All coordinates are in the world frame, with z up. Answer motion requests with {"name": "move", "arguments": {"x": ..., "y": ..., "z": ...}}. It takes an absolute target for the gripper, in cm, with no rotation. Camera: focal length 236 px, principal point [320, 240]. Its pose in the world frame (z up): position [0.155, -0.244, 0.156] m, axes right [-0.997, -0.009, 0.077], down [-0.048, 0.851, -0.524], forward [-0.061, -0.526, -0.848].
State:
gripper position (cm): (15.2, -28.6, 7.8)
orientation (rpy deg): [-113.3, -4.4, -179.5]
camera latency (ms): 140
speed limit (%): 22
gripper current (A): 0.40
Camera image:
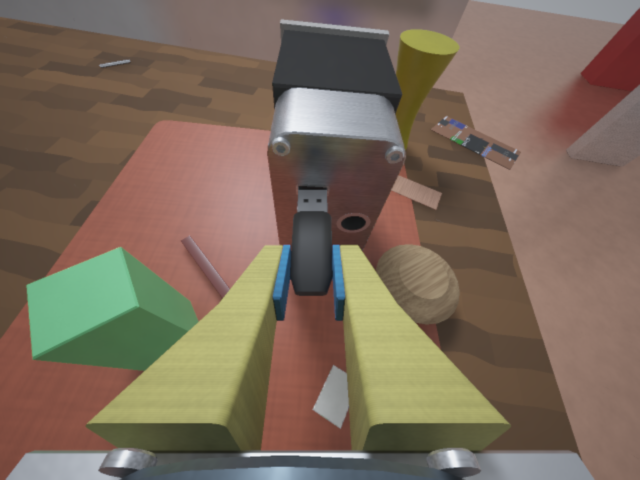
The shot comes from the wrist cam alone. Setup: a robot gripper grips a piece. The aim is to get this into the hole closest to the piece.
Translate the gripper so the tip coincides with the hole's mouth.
{"name": "move", "arguments": {"x": 15.2, "y": -28.7, "z": 7.8}}
